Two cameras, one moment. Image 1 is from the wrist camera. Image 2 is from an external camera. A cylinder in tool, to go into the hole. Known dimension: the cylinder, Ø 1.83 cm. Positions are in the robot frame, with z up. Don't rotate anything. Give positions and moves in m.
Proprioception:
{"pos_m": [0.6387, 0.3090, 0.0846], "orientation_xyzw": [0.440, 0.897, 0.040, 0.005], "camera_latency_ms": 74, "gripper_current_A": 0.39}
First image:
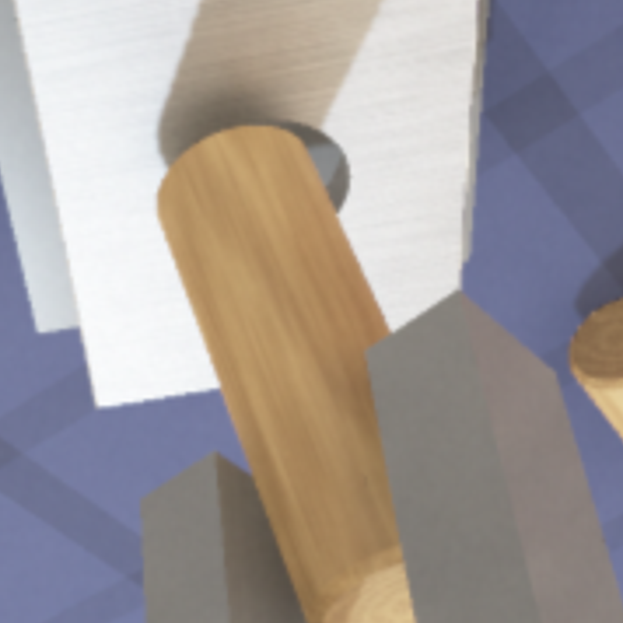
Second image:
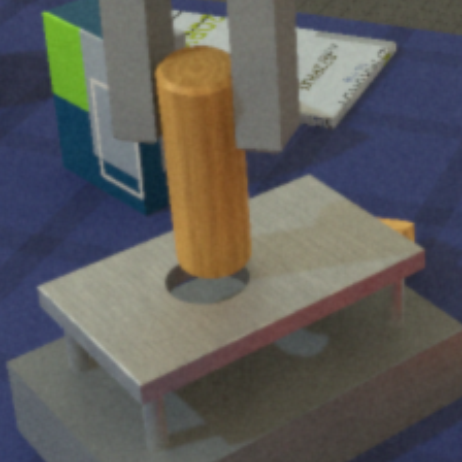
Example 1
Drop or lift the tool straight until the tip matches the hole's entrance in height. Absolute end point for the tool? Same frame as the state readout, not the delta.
[0.6387, 0.3090, 0.0819]
